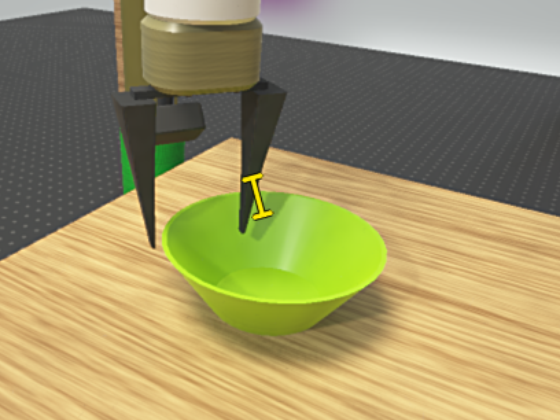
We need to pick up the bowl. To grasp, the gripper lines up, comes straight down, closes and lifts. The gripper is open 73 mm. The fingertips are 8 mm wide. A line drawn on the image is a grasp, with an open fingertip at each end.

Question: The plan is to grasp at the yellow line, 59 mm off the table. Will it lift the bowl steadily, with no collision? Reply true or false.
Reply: false
